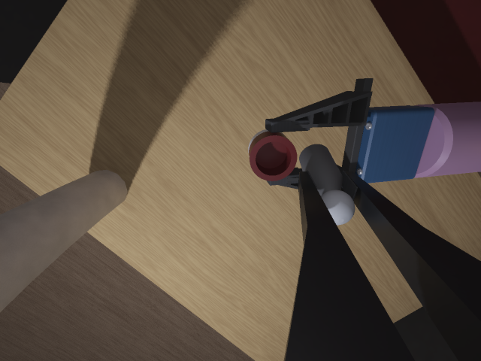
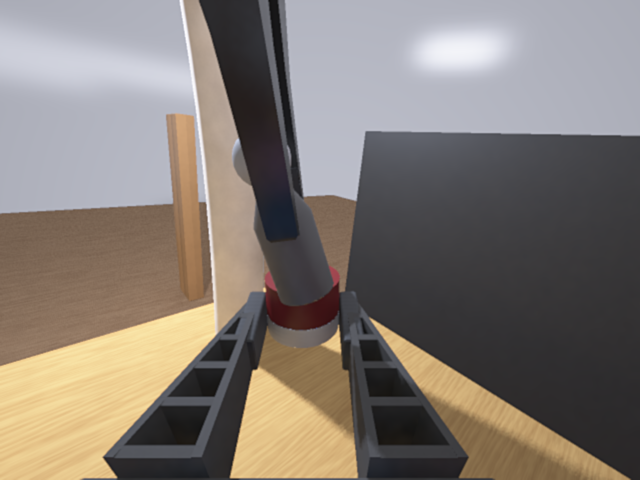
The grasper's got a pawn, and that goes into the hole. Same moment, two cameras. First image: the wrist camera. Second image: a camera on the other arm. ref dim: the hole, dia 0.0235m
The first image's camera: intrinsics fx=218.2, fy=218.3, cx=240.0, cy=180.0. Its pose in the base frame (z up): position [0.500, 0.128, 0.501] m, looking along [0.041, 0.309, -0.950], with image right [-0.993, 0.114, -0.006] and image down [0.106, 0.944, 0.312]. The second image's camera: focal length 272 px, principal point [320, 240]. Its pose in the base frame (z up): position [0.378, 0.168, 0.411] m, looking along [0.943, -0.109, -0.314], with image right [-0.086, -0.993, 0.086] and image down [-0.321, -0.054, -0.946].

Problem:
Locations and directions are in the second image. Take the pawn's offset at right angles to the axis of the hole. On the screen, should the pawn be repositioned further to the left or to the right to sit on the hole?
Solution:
It should be repositioned further to the left.

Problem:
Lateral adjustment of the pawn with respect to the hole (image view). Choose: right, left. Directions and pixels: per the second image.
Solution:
Left

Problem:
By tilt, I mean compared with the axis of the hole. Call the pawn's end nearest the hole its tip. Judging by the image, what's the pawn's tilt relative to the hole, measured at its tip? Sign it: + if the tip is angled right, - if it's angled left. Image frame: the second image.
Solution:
16°

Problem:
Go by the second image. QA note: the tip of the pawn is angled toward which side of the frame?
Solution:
Right

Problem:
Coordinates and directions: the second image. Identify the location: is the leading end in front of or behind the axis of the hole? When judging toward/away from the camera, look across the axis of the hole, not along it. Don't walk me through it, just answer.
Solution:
in front

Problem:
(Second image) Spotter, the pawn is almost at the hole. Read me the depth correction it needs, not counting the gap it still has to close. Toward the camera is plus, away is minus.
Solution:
-25 mm

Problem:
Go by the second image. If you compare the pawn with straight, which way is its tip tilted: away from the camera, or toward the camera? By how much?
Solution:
Toward the camera, 3 degrees

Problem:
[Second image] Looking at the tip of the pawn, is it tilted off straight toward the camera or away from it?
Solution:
Toward
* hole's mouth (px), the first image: [273, 159]
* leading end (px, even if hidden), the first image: [313, 156]
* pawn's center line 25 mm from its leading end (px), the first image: [324, 182]
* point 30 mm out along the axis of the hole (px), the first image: [281, 176]
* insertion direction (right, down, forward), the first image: [0.00, -0.39, 0.92]
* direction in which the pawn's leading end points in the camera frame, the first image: [0.02, -0.64, 0.77]
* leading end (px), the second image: [307, 290]
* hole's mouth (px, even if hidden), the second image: [302, 275]
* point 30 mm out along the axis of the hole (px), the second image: [300, 205]
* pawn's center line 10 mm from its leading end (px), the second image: [298, 263]
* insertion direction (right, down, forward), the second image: [0.00, 0.95, 0.32]
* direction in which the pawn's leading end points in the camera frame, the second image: [0.28, 0.92, 0.27]
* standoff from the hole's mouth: 0.007 m
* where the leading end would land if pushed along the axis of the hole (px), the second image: [307, 308]
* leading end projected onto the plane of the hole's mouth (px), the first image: [310, 153]
